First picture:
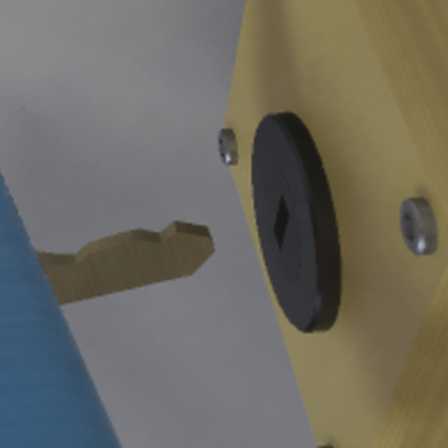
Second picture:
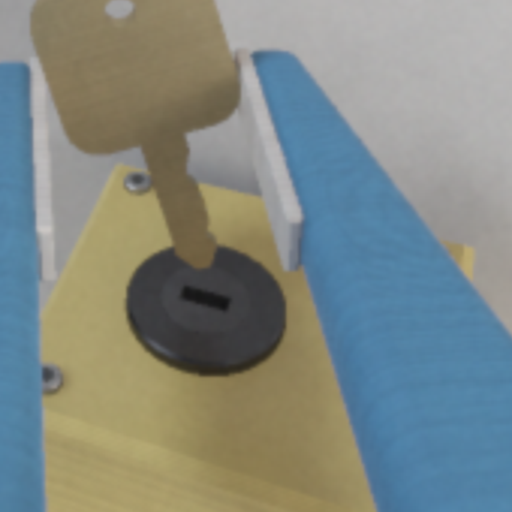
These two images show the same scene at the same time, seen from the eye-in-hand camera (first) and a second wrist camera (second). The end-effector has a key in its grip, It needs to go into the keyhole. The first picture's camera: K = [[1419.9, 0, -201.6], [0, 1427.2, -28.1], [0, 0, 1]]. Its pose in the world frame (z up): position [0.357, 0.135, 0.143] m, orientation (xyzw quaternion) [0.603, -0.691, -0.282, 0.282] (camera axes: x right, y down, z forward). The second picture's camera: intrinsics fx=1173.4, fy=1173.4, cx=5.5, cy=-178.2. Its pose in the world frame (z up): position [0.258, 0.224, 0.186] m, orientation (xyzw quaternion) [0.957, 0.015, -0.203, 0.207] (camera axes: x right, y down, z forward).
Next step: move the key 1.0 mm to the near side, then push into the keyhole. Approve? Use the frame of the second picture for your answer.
No. That move goes the wrong way. Tilt the key's tail end 16° right and 6° to the near side, pivoting on its tip. Roll it 23° clockwise, as seen from its tail end. Shift the key 1.0 mm to the far side. Then slide it straight in.
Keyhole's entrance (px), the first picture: [281, 222]
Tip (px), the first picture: [211, 239]
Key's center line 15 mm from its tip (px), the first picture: [69, 272]
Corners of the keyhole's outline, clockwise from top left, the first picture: [282, 192], [290, 214], [280, 251], [273, 229]
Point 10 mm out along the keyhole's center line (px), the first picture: [183, 232]
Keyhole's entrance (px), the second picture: [205, 298]
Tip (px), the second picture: [203, 263]
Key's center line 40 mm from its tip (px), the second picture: [118, 4]
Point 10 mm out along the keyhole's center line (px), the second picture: [206, 243]
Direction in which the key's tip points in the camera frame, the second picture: [0.31, 0.92, 0.25]
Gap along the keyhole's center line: 7.4 mm
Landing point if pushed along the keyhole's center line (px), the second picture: [202, 303]
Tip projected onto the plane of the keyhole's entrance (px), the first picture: [284, 231]
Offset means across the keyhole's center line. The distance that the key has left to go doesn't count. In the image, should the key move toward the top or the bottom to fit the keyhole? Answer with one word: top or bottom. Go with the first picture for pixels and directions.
top
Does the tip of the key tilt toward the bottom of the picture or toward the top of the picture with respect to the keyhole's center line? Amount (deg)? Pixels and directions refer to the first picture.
Up, 7°
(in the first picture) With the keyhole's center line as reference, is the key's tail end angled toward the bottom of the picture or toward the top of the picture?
Down
